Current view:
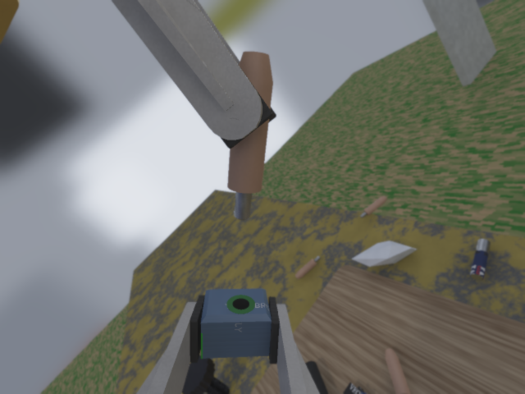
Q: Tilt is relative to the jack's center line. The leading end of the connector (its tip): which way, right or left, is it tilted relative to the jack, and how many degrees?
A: Left, 3°
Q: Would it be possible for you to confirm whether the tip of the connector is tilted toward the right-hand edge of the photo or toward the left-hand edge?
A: It is tilted toward the left-hand edge.
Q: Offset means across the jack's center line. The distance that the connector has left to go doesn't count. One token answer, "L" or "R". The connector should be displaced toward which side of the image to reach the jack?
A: R
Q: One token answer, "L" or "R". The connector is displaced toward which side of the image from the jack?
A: L
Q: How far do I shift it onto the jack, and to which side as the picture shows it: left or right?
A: 0.8 mm to the right
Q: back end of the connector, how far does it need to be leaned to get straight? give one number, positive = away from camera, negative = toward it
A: +4°
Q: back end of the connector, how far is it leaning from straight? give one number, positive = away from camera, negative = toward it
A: -4°
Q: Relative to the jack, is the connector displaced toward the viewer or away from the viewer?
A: Away from the viewer
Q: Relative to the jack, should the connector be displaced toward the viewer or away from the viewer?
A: Toward the viewer
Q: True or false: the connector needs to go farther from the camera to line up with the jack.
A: False
